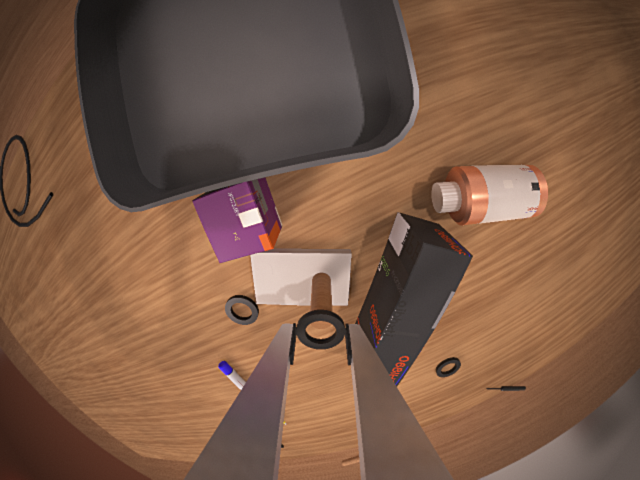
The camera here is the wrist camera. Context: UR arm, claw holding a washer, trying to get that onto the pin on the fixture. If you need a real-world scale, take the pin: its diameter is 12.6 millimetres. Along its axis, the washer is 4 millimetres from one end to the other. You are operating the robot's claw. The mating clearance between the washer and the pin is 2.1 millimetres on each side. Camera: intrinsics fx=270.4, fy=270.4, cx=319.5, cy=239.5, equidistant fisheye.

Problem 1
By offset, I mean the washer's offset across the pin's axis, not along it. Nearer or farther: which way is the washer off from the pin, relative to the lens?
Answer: Farther
